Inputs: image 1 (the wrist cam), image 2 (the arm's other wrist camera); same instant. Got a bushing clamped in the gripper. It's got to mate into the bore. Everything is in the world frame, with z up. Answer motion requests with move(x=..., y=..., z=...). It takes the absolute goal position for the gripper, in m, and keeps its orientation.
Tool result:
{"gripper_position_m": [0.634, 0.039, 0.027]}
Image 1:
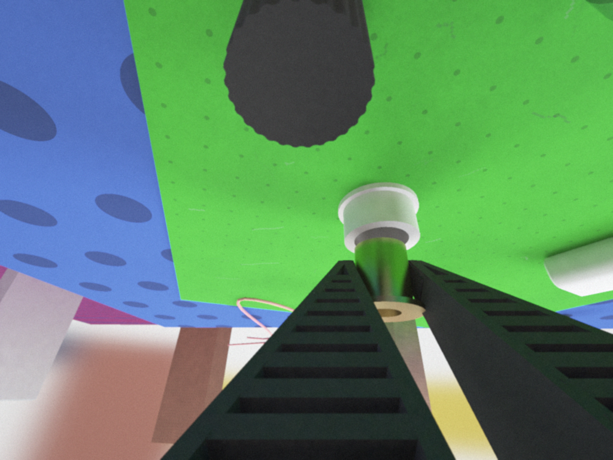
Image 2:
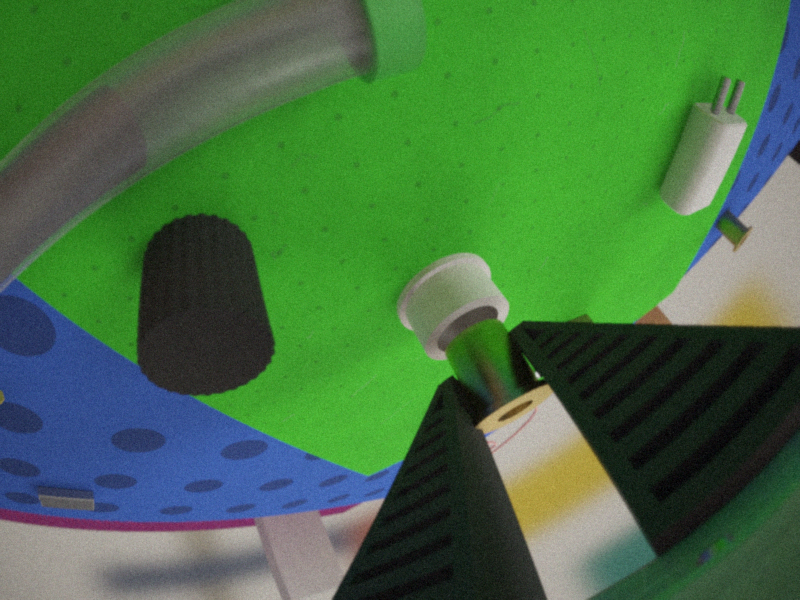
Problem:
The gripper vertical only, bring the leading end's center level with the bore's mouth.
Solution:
move(x=0.634, y=0.039, z=0.024)
